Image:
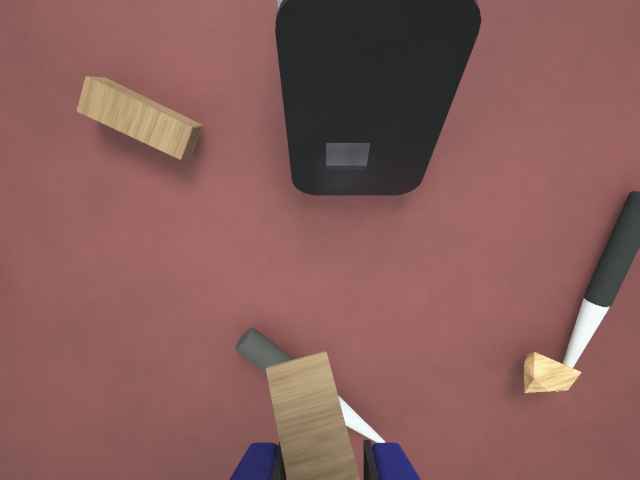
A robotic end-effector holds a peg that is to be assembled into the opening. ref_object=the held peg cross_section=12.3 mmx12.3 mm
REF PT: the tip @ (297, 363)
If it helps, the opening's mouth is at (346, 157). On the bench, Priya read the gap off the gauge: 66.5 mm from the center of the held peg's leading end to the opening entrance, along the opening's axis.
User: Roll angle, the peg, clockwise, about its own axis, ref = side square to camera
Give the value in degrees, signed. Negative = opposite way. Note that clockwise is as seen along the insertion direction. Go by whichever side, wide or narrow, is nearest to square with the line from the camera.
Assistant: -1
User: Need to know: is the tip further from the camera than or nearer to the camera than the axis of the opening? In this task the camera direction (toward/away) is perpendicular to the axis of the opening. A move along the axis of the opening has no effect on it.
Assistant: Nearer
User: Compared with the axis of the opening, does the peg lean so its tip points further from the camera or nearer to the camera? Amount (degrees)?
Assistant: 1° nearer
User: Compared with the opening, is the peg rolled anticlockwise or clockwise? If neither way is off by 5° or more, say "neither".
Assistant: neither
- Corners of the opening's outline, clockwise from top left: (326, 142), (370, 142), (365, 170), (325, 170)
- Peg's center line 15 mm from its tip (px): (315, 441)
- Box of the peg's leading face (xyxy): [265, 350, 326, 375]
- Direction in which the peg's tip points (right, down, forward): [-0.26, -0.86, 0.44]
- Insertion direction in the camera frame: [0.00, -0.89, 0.46]
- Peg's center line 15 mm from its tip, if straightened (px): (295, 444)
